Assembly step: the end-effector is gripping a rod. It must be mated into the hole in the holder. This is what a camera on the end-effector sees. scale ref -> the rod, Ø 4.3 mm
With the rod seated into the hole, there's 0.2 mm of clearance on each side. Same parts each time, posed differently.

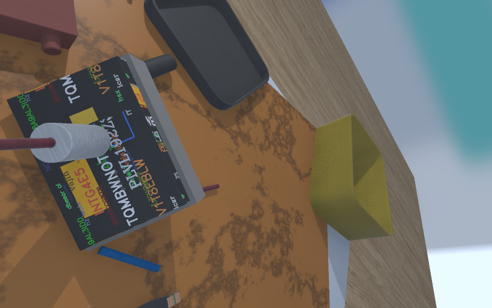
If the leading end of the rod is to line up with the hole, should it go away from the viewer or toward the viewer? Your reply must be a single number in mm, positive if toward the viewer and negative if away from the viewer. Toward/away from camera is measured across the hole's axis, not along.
0.0

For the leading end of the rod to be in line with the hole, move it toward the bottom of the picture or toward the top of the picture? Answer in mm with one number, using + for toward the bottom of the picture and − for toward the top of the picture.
0.0

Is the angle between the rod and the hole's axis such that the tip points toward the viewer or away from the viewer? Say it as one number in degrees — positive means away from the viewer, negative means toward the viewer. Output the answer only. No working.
0.0
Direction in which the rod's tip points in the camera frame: [-0.07, -0.02, 1.00]

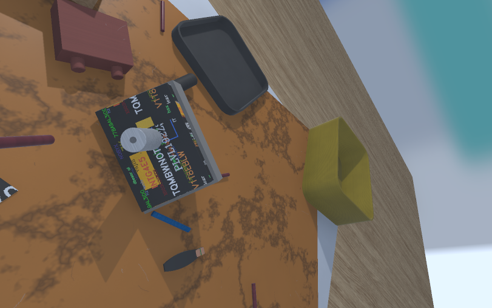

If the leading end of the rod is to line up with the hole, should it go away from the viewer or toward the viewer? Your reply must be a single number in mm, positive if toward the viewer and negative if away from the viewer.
-2.4

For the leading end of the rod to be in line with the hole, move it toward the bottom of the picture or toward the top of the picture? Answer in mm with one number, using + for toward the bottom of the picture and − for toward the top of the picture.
1.6

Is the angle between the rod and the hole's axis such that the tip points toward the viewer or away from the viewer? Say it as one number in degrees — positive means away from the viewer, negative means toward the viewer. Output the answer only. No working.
0.1
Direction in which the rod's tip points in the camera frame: [-0.08, -0.06, 1.00]

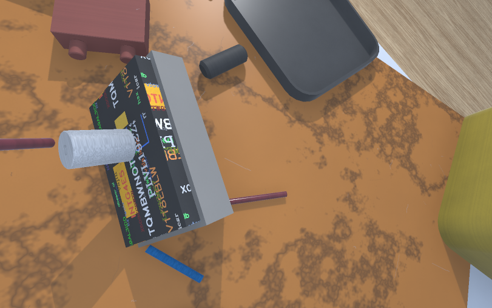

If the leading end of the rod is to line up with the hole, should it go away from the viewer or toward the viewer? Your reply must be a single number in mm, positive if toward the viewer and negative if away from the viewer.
-0.2

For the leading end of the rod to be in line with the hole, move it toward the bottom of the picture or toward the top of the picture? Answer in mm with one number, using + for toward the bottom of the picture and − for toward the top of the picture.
3.7

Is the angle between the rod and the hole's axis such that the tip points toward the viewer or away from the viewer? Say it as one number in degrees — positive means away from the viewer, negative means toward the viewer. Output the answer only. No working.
34.8
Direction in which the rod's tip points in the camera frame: [-0.07, -0.02, 1.00]

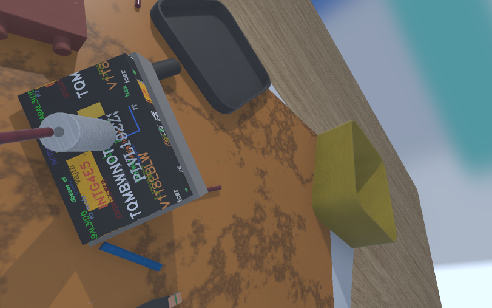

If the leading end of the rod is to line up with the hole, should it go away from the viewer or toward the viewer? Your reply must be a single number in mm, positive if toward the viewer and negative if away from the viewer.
1.4

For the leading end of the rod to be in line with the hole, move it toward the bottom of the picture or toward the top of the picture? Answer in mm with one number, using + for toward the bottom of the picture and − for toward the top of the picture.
-0.3

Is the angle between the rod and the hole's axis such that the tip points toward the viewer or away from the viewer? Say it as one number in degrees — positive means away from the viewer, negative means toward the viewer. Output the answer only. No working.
1.5
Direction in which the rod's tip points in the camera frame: [-0.08, -0.15, 0.99]

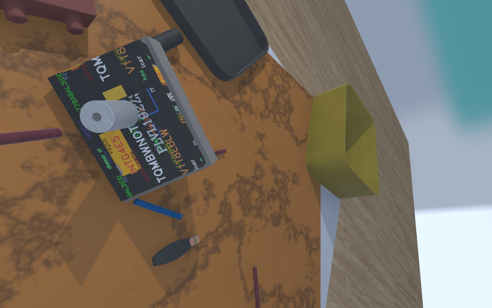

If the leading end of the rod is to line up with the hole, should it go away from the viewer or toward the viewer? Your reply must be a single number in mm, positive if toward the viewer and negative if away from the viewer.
-1.0

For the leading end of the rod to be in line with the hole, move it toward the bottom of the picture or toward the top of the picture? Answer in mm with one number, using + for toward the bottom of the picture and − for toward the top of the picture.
-5.0

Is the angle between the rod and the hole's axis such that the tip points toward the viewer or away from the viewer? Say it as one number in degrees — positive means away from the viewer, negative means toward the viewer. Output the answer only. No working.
-7.4
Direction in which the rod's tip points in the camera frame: [0.05, -0.14, 0.99]

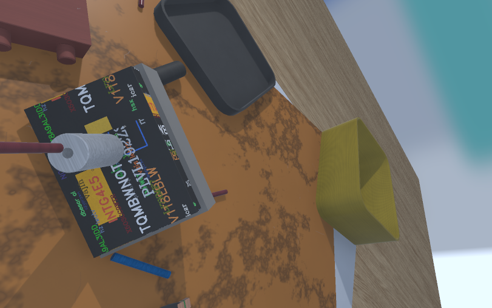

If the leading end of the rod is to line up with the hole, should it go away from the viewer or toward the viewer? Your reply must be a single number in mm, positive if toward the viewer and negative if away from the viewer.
1.4

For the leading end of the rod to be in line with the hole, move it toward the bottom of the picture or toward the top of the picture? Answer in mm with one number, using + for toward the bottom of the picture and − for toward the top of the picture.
2.5

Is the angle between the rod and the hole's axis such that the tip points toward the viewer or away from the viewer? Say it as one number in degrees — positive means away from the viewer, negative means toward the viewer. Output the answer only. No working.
-6.8
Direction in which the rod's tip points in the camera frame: [0.06, 0.04, 1.00]

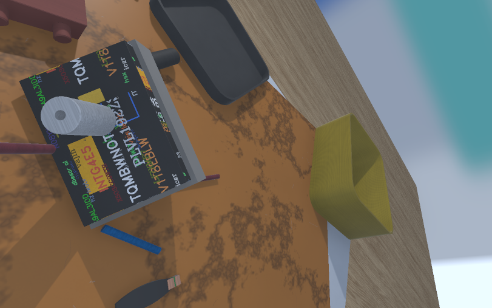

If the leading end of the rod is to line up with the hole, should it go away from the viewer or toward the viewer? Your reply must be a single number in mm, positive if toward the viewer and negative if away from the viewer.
-2.2

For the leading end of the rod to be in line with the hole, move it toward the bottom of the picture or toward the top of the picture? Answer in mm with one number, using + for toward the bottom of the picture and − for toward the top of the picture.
-15.5

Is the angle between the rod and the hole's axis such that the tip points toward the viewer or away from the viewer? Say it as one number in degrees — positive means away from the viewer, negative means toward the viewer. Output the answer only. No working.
-0.4
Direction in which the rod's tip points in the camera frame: [-0.06, 0.06, 1.00]
